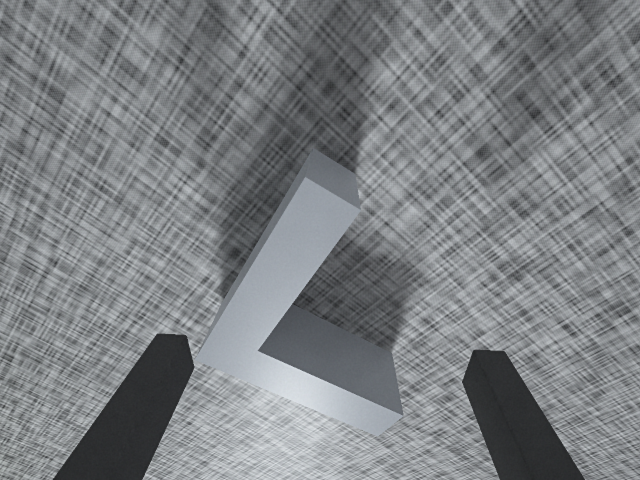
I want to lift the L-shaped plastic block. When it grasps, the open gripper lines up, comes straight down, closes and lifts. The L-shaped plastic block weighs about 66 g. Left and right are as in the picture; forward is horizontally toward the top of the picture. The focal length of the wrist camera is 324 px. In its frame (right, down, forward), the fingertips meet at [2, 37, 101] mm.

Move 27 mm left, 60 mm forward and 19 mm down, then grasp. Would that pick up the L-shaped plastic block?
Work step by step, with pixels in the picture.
Open fingertips: [82, 144] and [391, 155]
Their height above the table: 20 mm
Way in: clear.
The fingers overlap it by 11 mm from their tips.
They only catch its edge, so the first finger pushes it aside.
Answer: No
